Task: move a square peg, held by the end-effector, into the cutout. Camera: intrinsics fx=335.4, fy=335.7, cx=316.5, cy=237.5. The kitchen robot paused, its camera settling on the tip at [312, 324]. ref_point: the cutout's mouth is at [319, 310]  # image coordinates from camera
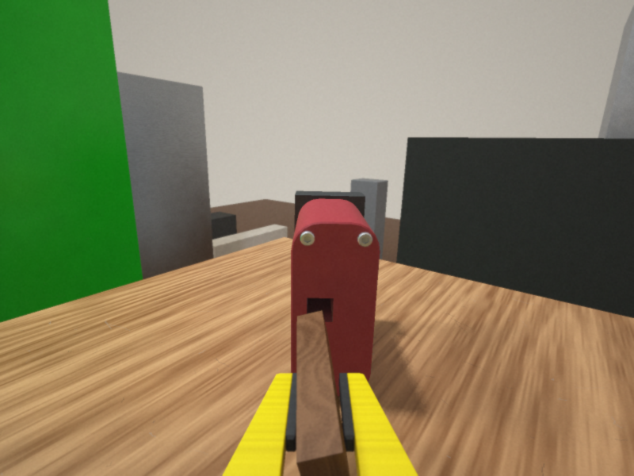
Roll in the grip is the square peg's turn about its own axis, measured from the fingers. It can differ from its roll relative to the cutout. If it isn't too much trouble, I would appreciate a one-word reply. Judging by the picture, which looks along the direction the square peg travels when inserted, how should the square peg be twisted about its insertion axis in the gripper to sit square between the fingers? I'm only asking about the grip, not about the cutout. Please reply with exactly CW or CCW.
CW
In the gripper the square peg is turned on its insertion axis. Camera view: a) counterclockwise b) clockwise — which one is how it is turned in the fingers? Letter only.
a
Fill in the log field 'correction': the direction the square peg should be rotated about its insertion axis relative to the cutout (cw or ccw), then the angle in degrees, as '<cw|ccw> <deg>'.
cw 13.8
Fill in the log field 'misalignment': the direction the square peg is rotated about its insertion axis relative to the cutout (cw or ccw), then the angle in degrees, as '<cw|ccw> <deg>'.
ccw 13.8
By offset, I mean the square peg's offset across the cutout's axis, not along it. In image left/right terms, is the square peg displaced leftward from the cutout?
Yes
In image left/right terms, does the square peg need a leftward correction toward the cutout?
No
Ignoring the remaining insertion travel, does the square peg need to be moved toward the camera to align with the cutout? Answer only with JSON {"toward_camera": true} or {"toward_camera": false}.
{"toward_camera": false}
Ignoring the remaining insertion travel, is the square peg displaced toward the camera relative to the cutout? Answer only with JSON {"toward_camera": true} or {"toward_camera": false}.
{"toward_camera": true}
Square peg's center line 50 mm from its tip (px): [324, 472]
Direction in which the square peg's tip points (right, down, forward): [-0.06, -0.27, 0.96]
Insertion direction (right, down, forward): [-0.01, -0.27, 0.96]
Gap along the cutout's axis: 11.2 mm
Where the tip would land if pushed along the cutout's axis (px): [312, 308]
